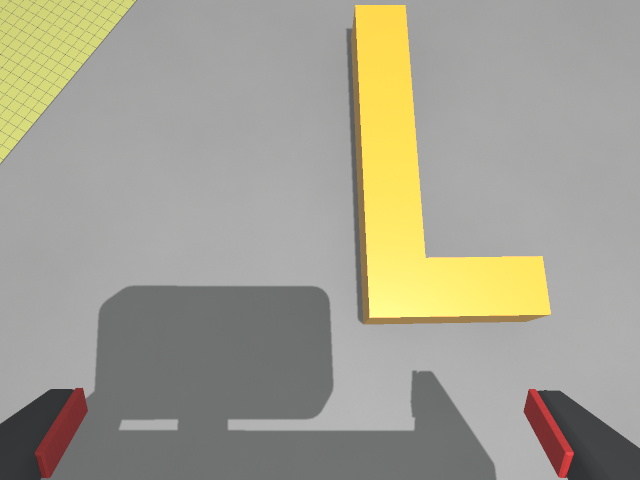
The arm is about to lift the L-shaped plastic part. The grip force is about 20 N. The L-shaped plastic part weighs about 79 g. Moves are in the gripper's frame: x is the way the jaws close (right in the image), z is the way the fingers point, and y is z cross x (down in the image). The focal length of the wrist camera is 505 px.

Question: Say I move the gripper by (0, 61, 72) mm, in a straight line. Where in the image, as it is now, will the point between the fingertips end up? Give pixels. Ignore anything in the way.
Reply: (307, 392)

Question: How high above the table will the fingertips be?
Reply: -5 mm

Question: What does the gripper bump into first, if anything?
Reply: The table

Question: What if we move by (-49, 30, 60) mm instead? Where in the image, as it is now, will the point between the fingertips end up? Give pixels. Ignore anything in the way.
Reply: (168, 347)

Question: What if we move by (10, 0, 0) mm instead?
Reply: (354, 399)
